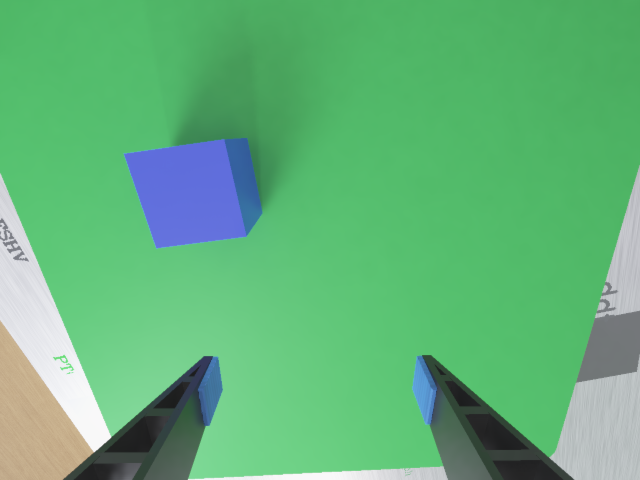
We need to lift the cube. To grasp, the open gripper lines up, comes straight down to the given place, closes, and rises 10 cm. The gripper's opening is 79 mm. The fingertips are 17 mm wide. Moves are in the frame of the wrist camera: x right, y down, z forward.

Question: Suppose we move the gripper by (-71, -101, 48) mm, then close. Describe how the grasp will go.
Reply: It's held firmly, and lifts cleanly.

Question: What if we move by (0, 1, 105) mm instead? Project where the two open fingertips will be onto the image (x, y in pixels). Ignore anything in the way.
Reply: (267, 312) and (371, 312)

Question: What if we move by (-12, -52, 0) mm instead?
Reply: (191, 246) and (384, 245)

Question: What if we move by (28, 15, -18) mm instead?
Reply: (285, 440) and (511, 438)

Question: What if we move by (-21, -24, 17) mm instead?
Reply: (187, 305) and (356, 305)

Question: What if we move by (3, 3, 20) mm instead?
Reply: (240, 360) and (406, 359)

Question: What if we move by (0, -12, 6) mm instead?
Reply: (225, 338) and (409, 338)

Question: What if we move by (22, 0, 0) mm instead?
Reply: (274, 373) and (467, 372)

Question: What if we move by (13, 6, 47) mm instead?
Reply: (271, 346) and (410, 345)
